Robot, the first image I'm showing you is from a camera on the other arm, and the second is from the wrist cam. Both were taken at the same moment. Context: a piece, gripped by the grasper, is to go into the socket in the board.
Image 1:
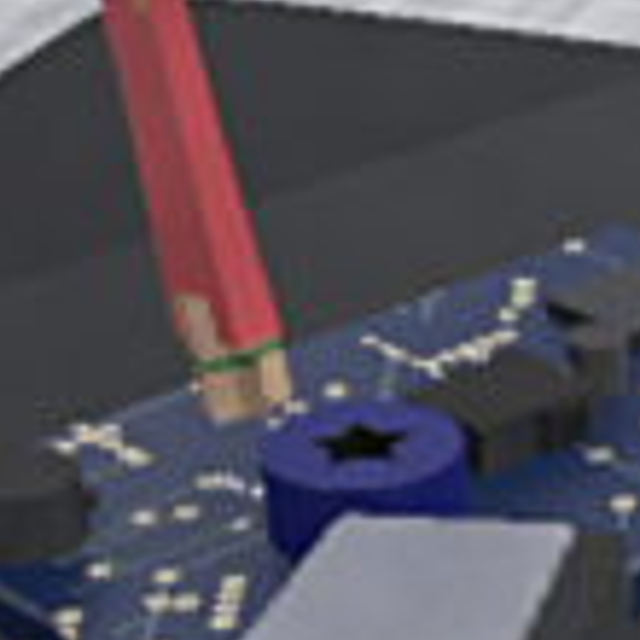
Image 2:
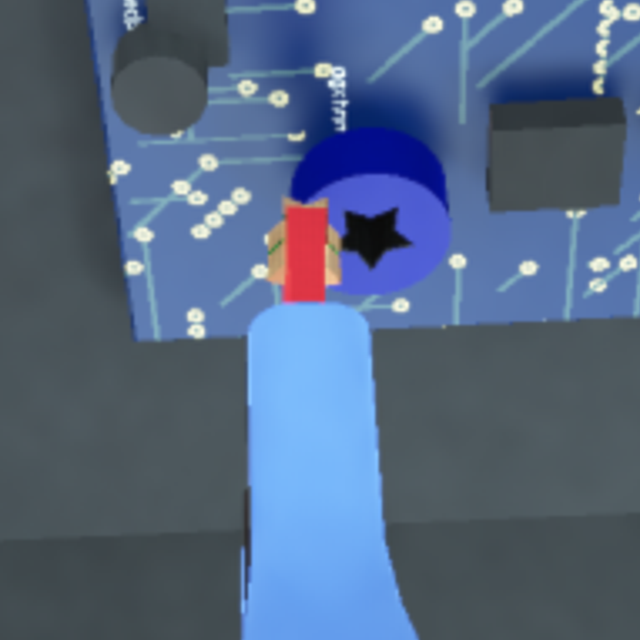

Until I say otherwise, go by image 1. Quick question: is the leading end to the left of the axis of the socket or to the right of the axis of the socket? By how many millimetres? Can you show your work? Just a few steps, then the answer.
Leading end at [246, 409], socket at [360, 443]
Gap along the axis ≈ 3.0 mm
Pushed straight in, it lands at [251, 449]
Its miss has a component of 109.5 px to the left
Scale that way ≈ 15.56 px/mm
Offset = 109.5 / 15.56 = 7.0 mm
Answer: 7.0 mm left

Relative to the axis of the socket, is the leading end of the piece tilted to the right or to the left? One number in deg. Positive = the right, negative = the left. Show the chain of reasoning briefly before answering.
Leading end at [246, 409]
20 mm back along its center line: [169, 108]
If it were straight, that would be at [216, 119]
The difference has a component of 47.5 px to the left
At about 16.55 px/mm, that's 47.5 / 16.55 = 2.9 mm
Its tail end leans asin(2.9 / 20) = 8° that way, so its leading end points to the right
Answer: 8

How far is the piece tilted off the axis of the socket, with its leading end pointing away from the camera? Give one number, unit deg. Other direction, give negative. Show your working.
If it were straight, the piece would be seen about 64° from end-on
It's seen about 75° from end-on
Its tail end leans 75 - 64 = 11° further from the camera, so its leading end points nearer to the camera
Answer: -11

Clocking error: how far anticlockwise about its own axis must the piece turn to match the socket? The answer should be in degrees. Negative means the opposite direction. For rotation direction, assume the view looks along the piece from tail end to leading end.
5
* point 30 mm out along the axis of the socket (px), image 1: [323, 6]
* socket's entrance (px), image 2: [371, 236]
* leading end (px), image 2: [304, 223]
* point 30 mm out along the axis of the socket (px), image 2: [390, 506]
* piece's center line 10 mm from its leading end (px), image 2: [304, 283]
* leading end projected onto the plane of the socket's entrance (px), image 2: [303, 199]
